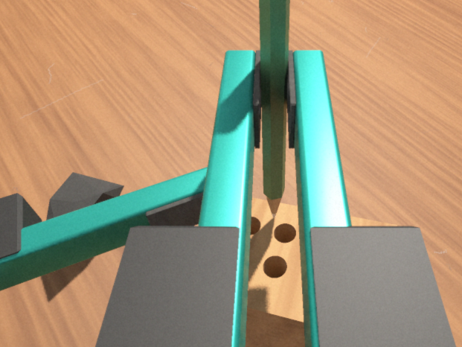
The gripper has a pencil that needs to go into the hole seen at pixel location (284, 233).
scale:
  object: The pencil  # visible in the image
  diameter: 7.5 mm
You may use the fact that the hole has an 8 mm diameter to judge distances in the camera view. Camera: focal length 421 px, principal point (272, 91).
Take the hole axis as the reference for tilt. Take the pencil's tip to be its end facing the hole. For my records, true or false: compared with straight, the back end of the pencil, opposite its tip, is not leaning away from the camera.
True
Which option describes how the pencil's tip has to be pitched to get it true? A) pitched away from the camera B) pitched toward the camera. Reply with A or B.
B
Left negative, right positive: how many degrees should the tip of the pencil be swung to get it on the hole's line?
3°
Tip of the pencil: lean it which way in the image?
Right
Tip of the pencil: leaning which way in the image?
Left
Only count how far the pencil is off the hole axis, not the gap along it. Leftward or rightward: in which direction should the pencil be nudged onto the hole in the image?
Rightward
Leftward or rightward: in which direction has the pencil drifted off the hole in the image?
Leftward
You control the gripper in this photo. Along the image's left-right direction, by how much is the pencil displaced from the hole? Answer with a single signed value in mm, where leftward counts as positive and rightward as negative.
+3.4 mm
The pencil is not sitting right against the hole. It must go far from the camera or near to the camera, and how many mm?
Near to the camera, by 6.8 mm.
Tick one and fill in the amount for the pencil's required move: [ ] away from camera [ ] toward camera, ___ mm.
Toward camera, 6.8 mm
